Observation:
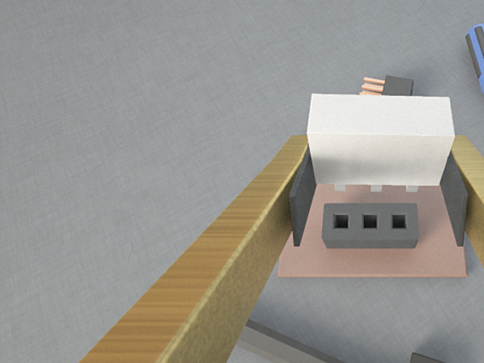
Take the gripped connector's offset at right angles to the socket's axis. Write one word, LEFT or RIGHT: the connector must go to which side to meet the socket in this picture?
LEFT
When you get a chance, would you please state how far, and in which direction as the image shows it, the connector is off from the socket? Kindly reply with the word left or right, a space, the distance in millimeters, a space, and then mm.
right 2.6 mm
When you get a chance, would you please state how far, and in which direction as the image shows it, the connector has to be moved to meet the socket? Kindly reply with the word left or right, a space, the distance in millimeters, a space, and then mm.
left 2.6 mm
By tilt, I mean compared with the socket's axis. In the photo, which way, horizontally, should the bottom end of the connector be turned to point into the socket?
Right
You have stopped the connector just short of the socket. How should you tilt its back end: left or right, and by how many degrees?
Left, 2°
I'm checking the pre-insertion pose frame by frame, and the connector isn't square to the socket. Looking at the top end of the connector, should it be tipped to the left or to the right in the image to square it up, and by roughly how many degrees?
To the left, about 2°
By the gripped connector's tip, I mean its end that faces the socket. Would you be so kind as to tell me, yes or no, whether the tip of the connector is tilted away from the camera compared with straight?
No
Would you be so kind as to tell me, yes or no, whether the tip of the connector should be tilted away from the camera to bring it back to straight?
Yes
